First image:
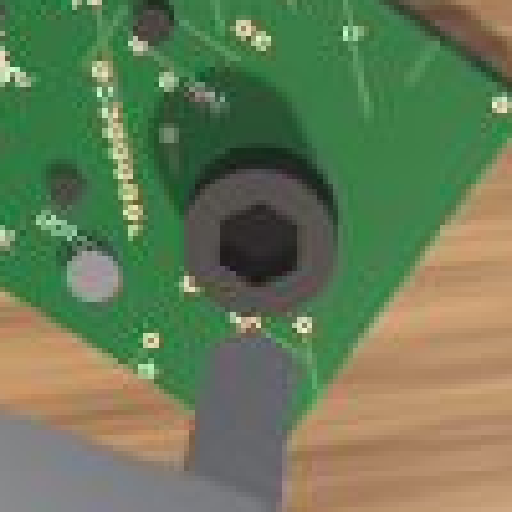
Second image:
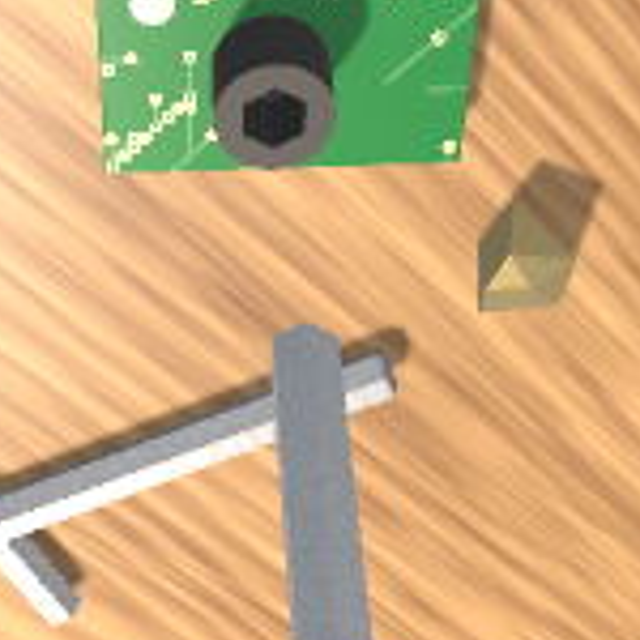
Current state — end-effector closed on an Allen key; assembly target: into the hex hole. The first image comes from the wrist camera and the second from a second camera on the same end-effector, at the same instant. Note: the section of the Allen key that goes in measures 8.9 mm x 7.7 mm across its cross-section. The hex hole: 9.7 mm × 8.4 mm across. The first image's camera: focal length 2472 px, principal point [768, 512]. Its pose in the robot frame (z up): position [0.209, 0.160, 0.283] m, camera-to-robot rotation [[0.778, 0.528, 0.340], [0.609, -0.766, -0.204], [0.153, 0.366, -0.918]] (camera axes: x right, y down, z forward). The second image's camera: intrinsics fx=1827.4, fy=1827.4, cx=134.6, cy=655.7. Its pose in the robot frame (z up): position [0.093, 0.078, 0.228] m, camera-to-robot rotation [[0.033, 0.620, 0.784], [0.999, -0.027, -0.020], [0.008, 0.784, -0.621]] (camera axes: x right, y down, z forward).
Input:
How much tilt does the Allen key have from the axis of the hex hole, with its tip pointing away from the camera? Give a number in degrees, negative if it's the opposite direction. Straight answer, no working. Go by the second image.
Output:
0
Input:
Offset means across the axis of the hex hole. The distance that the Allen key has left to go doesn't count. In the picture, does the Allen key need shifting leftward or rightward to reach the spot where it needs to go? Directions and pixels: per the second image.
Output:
It needs shifting leftward.
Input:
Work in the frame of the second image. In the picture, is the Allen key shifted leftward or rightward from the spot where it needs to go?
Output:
It's shifted rightward.
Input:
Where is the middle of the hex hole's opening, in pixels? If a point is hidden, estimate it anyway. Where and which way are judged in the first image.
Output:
[259, 245]
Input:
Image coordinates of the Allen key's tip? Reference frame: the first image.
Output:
[247, 369]
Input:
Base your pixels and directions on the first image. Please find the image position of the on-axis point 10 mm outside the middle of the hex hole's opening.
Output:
[255, 270]
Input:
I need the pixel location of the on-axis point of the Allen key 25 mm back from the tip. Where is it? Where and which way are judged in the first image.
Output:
[234, 464]
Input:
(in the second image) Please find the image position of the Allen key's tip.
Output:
[303, 347]
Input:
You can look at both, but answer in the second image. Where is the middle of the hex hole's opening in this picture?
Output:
[274, 118]
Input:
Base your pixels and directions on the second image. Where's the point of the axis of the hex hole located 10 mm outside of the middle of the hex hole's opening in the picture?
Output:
[278, 164]
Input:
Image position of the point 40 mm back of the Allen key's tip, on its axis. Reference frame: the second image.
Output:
[328, 604]
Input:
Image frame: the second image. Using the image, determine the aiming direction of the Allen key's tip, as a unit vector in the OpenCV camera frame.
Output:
[-0.01, -0.78, 0.62]
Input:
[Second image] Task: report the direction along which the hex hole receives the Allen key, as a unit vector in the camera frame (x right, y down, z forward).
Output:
[-0.01, -0.78, 0.62]
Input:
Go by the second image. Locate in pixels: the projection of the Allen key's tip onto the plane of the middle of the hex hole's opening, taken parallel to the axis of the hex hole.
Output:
[281, 119]
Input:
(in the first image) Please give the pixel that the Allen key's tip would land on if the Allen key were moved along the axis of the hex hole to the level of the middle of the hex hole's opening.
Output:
[264, 238]
